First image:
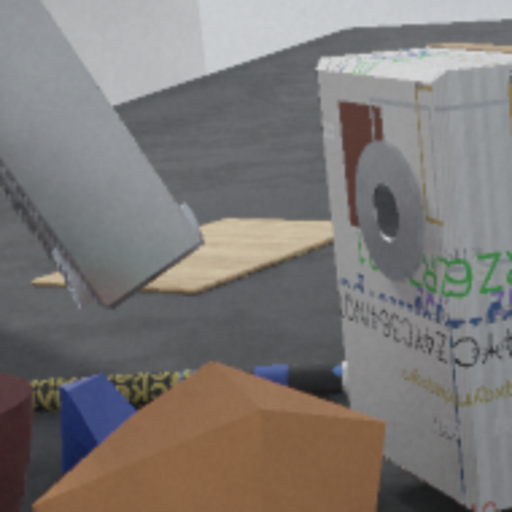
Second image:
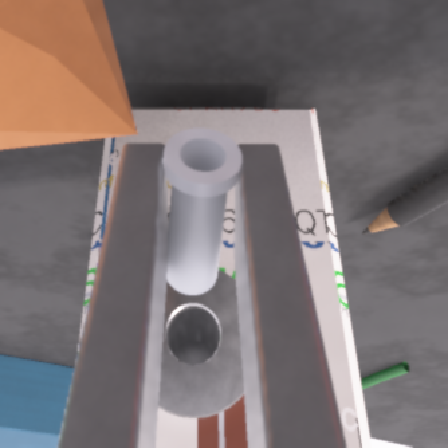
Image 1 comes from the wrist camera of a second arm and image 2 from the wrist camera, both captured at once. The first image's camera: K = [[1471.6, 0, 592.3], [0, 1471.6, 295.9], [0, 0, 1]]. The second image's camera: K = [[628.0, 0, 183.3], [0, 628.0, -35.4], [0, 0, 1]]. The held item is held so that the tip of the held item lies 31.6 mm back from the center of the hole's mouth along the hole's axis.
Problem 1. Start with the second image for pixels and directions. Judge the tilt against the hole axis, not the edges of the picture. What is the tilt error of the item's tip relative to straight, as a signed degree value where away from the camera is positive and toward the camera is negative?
-15°
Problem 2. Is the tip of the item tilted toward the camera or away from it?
toward
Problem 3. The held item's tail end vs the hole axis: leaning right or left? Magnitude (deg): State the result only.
Right, 5°
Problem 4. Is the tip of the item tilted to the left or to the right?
The tip is tilted to the left.
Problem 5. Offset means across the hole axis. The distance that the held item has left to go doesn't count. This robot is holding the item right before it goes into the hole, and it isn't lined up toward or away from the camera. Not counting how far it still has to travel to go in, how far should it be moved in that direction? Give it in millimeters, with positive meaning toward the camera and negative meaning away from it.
-2.8 mm
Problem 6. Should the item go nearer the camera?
No
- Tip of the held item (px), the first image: (194, 224)
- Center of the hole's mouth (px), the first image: (385, 212)
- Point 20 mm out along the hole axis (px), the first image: (269, 231)
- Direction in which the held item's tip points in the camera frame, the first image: [0.83, -0.42, 0.37]
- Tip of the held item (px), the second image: (191, 271)
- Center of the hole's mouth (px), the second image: (193, 333)
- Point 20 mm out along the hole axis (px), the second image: (191, 285)
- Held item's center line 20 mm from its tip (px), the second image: (202, 155)
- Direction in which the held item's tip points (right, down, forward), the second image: [-0.06, 0.90, 0.44]
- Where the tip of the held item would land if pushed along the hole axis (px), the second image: (193, 352)
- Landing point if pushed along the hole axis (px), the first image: (383, 195)
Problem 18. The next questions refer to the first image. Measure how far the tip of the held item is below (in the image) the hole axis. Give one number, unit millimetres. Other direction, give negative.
-2.8
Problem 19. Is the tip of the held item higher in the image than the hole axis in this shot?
Yes
